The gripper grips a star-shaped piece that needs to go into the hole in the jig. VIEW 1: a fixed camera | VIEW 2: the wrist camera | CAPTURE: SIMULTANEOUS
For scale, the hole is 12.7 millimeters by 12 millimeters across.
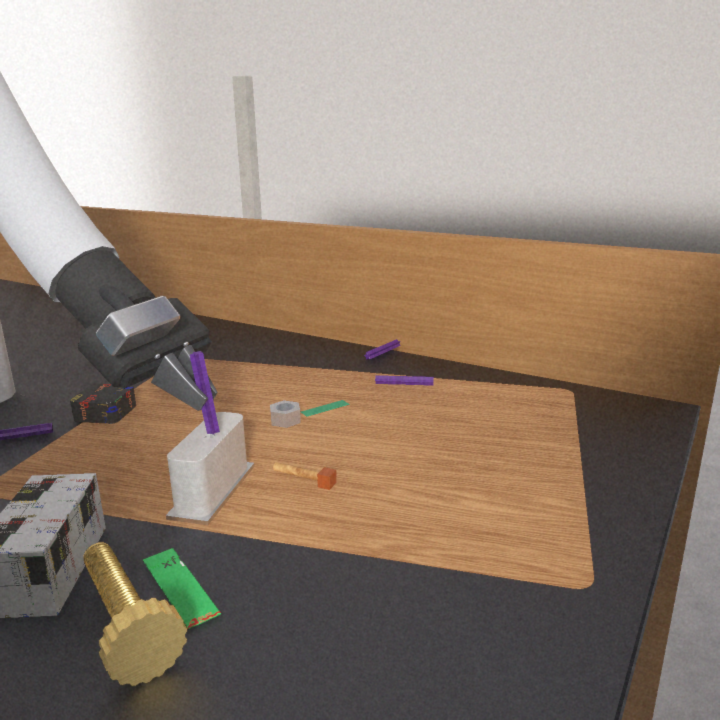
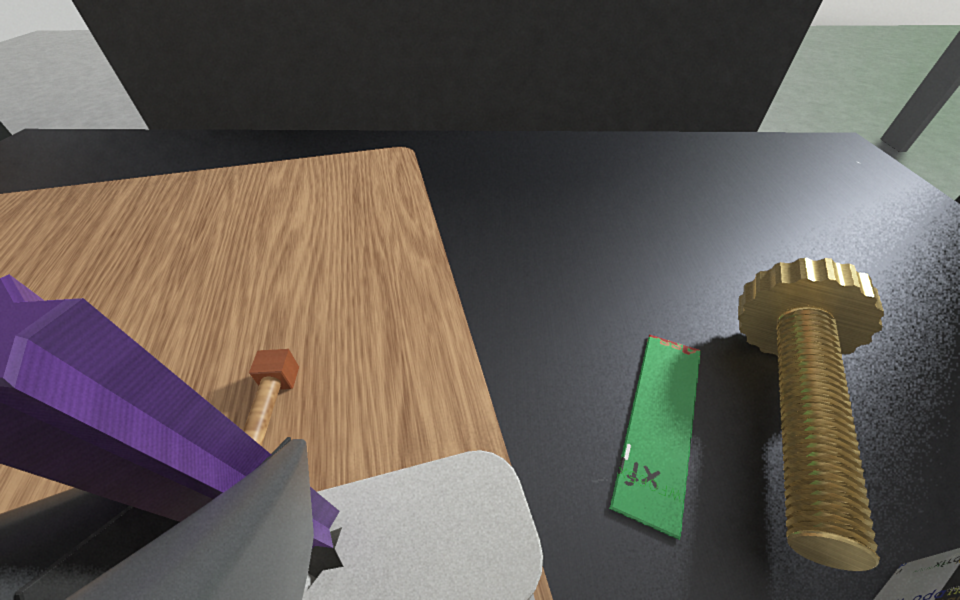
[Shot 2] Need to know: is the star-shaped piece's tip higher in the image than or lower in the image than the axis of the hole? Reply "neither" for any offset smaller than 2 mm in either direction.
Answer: Higher
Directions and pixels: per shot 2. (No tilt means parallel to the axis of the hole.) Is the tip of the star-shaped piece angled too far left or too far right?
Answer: Too far left
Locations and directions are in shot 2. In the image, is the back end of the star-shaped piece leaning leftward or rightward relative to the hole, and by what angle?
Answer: Rightward, 2°
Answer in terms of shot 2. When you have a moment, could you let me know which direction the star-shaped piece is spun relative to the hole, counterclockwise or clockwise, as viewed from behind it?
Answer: Clockwise
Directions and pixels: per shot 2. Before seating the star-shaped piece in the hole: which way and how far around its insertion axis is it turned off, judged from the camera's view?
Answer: clockwise 15°
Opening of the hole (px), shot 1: [210, 435]
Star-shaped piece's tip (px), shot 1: [213, 432]
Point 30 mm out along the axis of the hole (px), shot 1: [207, 404]
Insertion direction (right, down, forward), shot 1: [0.01, 0.94, 0.34]
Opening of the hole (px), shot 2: [317, 553]
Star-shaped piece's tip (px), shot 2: [314, 529]
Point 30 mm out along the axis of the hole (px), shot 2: [258, 508]
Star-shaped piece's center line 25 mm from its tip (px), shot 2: [268, 503]
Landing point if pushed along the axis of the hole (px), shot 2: [319, 533]
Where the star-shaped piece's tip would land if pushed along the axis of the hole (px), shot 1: [214, 436]
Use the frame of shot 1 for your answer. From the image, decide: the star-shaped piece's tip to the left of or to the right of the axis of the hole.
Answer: Right
